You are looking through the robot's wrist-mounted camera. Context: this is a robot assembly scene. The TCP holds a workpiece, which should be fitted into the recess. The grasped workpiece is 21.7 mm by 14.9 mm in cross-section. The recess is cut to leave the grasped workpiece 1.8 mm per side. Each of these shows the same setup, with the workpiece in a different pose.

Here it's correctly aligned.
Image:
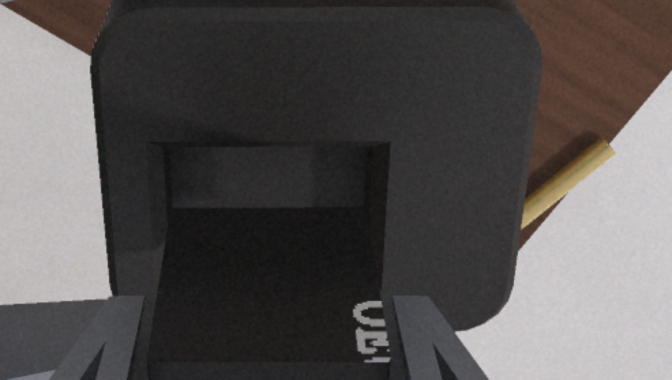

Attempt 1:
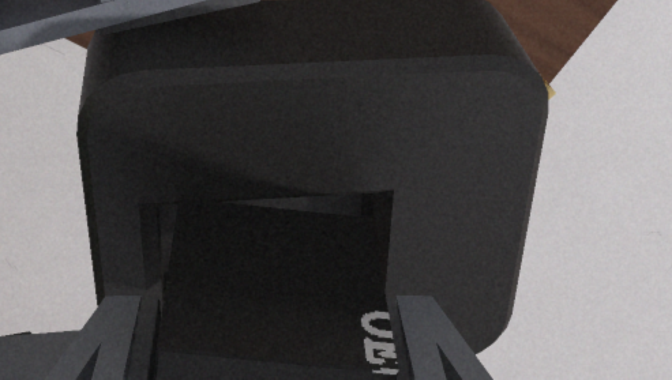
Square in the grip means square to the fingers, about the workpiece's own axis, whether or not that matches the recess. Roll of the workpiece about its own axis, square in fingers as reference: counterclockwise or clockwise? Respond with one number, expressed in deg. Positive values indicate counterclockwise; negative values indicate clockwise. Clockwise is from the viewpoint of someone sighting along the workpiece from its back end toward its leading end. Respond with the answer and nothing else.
-7

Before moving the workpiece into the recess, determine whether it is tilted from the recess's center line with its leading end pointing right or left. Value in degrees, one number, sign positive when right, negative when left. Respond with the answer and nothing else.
5

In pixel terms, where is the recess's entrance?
(267, 269)

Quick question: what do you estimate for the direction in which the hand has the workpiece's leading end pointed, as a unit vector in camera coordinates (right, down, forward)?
[0.01, -0.42, 0.91]

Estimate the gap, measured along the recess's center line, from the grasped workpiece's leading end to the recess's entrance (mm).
1.8 mm

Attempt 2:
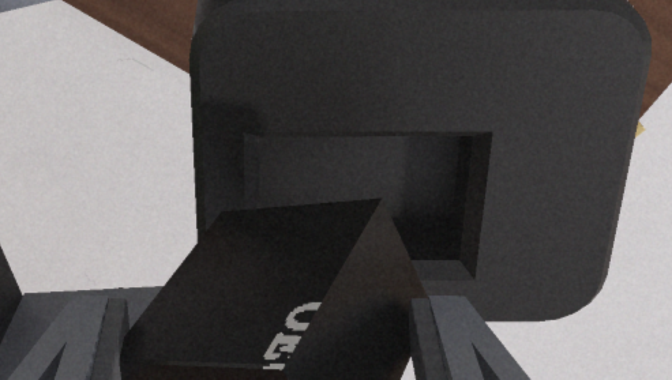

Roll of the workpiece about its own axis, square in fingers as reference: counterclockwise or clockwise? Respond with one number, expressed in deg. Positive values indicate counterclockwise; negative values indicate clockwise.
27

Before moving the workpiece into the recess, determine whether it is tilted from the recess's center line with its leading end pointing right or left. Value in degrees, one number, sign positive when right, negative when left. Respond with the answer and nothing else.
27

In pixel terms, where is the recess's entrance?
(364, 209)

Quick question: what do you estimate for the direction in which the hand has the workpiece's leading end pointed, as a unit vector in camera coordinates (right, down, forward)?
[0.45, -0.49, 0.74]

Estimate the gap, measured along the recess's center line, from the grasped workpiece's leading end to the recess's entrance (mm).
8.4 mm

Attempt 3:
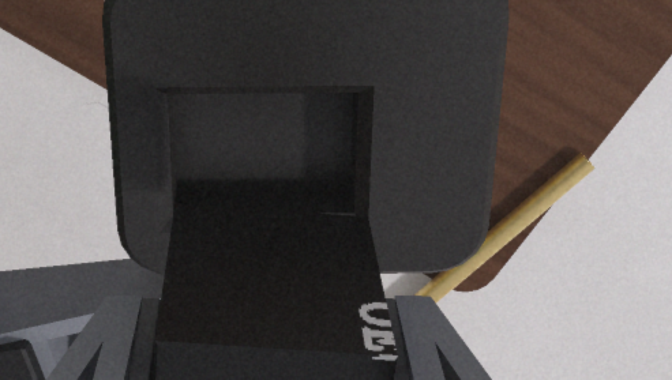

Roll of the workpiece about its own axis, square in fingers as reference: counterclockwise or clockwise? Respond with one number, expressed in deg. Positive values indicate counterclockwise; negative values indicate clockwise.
-5

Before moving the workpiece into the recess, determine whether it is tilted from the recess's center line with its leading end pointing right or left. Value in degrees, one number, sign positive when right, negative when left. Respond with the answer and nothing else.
0

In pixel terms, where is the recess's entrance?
(263, 161)

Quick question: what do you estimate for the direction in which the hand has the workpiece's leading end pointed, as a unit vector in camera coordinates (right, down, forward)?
[0.00, -0.37, 0.93]

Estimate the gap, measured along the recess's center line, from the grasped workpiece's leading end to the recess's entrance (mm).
20.5 mm

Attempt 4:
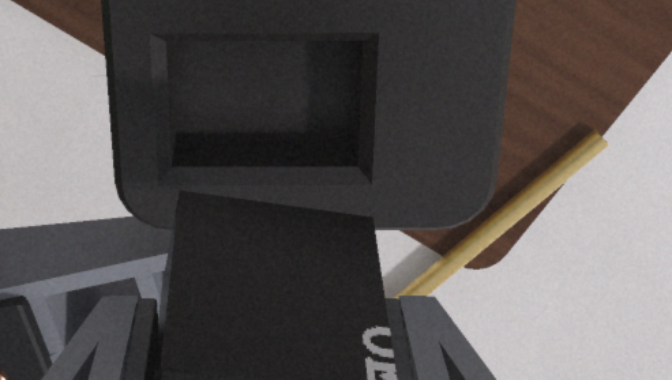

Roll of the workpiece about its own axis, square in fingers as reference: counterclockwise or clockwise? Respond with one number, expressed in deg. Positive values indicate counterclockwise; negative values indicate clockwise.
-11

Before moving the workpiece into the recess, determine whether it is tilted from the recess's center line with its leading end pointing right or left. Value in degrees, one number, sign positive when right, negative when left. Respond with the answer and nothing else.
0

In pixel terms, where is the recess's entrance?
(264, 111)

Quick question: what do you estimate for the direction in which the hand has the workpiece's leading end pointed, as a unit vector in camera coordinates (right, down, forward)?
[0.00, -0.54, 0.84]

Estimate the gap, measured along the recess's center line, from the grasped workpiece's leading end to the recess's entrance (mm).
19.7 mm

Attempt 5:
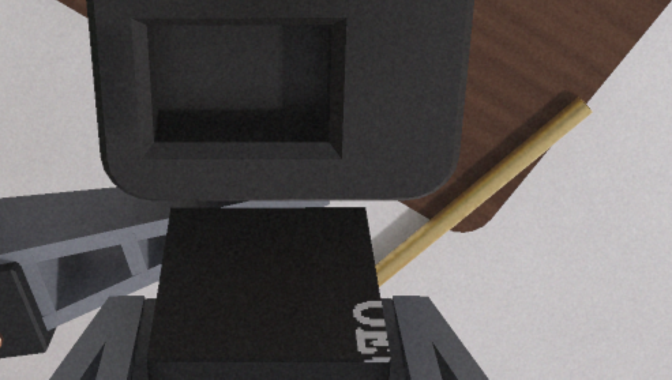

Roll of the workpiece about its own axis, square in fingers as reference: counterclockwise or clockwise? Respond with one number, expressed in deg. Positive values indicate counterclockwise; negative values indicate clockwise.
0

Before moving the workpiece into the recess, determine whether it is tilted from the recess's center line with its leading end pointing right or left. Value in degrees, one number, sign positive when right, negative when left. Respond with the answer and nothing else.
0

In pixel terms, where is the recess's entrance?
(240, 91)

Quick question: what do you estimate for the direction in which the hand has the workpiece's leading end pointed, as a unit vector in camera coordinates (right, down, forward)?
[0.01, -0.42, 0.91]

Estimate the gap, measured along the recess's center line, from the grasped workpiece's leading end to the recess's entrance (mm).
28.2 mm

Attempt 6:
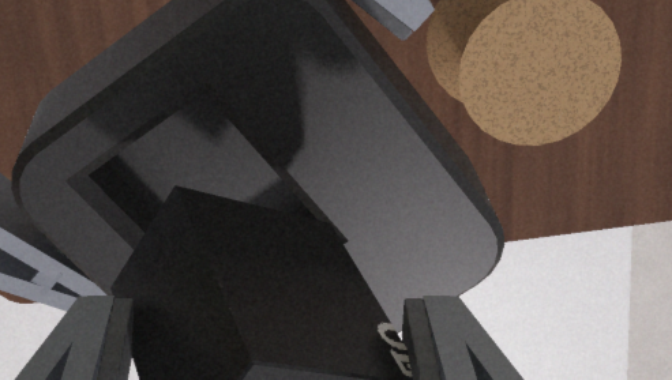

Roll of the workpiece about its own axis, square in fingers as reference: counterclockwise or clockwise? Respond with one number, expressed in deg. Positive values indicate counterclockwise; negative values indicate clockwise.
-33

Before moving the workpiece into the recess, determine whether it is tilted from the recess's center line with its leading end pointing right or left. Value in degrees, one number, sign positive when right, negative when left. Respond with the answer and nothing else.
-19

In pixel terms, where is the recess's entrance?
(209, 211)

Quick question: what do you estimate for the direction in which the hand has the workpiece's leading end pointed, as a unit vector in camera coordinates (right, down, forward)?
[-0.35, -0.53, 0.78]

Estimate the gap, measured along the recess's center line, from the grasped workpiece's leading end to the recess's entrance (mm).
10.5 mm
